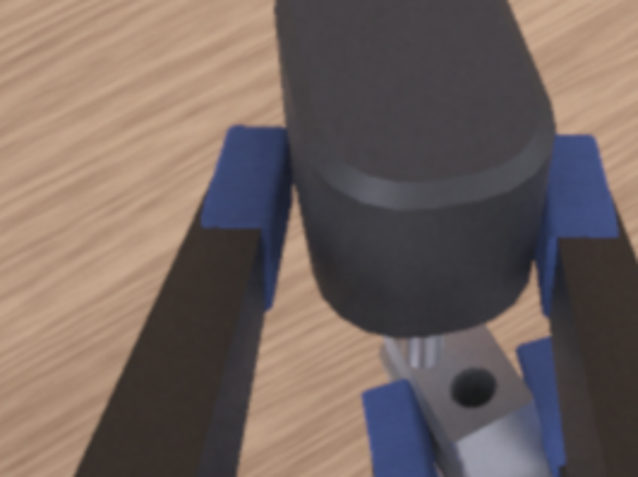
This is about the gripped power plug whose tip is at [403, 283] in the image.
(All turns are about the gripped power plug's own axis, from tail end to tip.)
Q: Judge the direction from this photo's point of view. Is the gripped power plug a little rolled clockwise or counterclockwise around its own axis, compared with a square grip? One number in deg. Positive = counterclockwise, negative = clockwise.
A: 14
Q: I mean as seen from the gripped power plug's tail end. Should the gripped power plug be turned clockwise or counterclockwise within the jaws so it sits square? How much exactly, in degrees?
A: Clockwise, 14°
